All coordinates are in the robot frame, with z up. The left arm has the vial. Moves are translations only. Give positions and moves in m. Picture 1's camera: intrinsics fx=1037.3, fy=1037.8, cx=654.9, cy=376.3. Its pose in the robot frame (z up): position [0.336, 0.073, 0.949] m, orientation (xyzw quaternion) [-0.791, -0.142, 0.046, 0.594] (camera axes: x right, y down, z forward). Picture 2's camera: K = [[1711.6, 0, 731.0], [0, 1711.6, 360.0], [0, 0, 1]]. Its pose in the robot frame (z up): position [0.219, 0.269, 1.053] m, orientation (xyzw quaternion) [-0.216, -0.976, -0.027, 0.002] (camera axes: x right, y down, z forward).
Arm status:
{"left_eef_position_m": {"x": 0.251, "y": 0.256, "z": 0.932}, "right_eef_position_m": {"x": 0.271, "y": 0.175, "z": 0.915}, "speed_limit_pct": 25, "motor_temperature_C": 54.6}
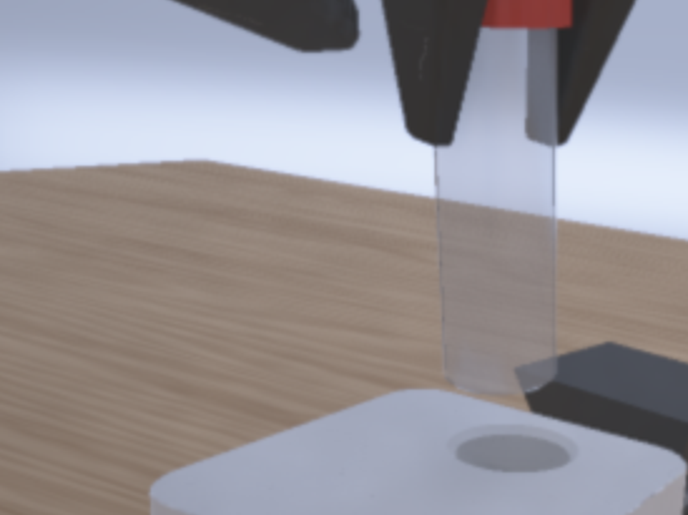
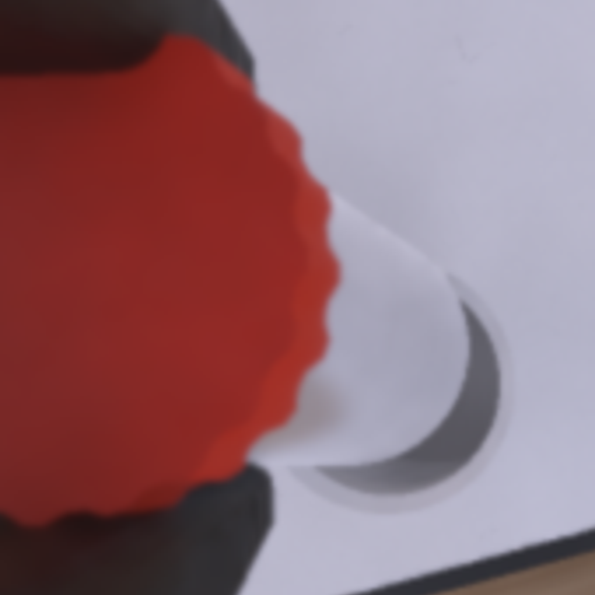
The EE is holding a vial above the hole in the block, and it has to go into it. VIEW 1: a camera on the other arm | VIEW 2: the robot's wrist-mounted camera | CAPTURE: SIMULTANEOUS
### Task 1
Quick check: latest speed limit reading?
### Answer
25%
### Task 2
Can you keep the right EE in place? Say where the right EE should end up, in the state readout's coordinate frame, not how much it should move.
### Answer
{"x": 0.271, "y": 0.175, "z": 0.915}
